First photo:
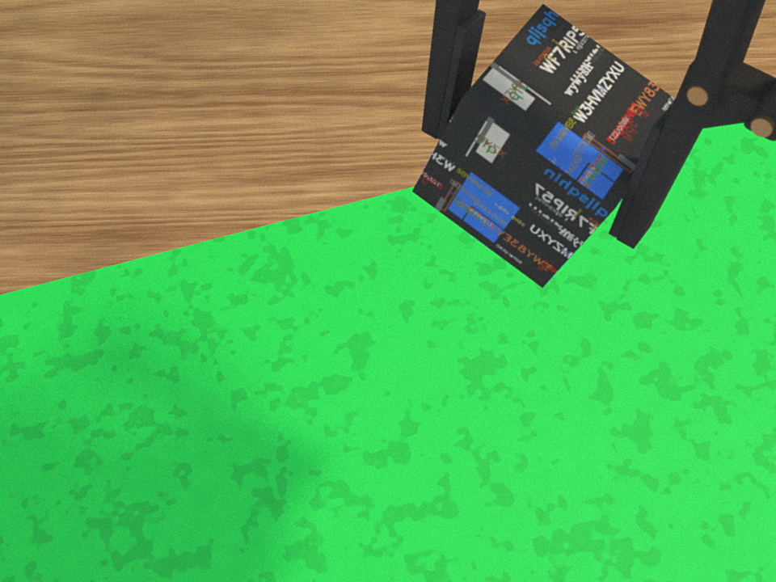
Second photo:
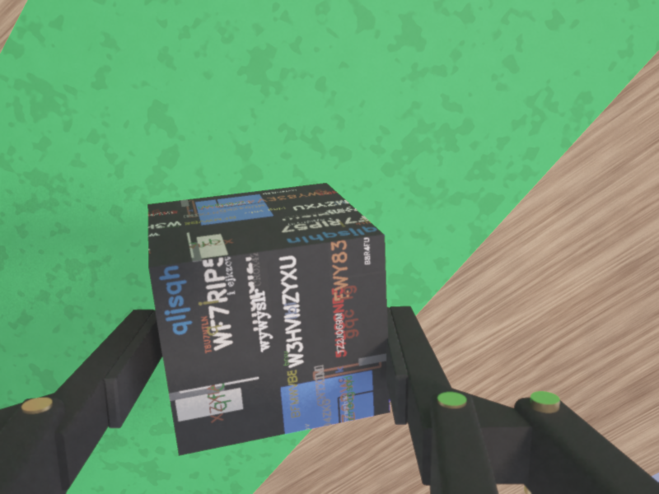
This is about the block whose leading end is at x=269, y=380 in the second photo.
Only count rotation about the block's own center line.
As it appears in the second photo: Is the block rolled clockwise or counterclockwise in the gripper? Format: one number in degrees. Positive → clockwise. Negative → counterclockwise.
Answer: -14
